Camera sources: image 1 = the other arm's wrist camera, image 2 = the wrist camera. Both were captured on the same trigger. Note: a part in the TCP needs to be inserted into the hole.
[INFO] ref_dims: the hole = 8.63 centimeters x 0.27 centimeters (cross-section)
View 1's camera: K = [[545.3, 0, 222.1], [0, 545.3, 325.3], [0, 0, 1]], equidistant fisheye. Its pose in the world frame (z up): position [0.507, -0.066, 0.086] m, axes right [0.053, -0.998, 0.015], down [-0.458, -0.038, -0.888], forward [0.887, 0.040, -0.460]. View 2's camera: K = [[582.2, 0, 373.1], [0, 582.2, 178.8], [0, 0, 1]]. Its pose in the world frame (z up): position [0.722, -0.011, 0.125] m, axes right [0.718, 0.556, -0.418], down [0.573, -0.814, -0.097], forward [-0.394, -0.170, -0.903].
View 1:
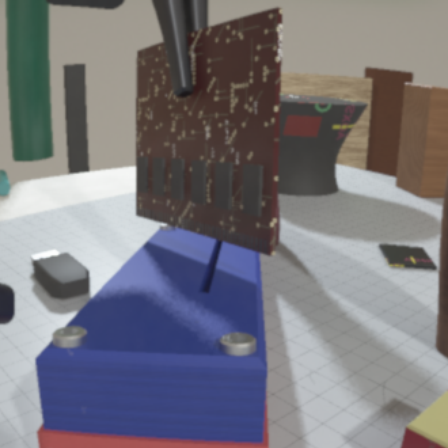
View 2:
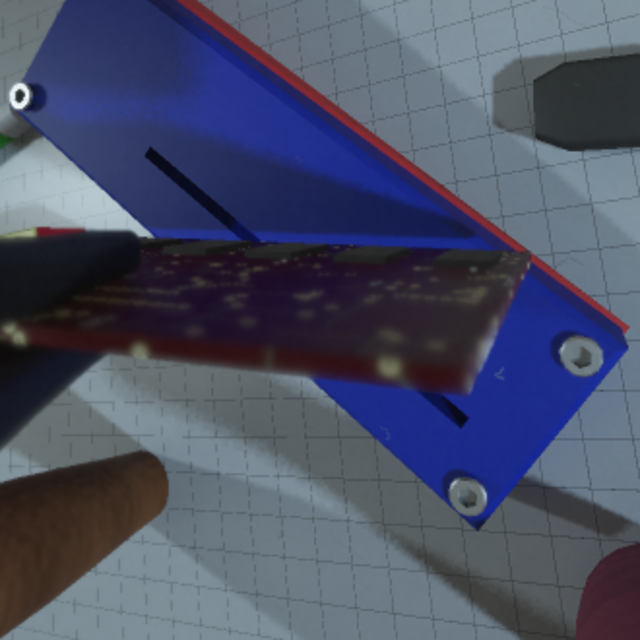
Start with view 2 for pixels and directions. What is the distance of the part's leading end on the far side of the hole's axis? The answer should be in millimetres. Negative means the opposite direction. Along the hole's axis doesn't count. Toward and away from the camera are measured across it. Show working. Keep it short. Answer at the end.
View 2: leading end at (293, 246), hole at (290, 273)
View 1: leading end at (191, 231), hole at (214, 256)
Let g be the gap along the axis, d the offset away from view 2's camera, and s the offset downward in view 2
s ≈ -4.9 mm
In view 2 it looks -1.8 mm out along the axis: 0.47 g + 0.88 d + 0.04 s = -1.8
In view 1 it looks 7.9 mm out along the axis: 0.98 g - 0.14 d + 0.16 s = 7.9
Solving: g = 8.0 mm, d = -6.1 mm
=> -6.1
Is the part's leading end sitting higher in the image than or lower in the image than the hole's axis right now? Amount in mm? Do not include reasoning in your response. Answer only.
Higher, 4.9 mm
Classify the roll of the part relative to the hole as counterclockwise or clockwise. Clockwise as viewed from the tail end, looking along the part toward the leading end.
Counterclockwise
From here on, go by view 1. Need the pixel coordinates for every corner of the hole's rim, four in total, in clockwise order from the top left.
(218, 233), (224, 234), (209, 291), (198, 291)
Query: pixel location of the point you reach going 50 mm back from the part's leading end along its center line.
(193, 76)
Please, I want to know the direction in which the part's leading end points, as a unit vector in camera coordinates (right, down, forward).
[-0.02, 0.94, 0.33]
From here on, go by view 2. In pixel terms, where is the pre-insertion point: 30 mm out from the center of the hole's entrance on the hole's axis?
(200, 300)
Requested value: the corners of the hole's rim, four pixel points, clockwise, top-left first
(153, 148), (465, 414), (456, 425), (147, 158)
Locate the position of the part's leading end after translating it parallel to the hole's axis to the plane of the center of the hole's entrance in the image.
(311, 243)
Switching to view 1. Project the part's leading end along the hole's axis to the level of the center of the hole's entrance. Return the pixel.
(191, 255)
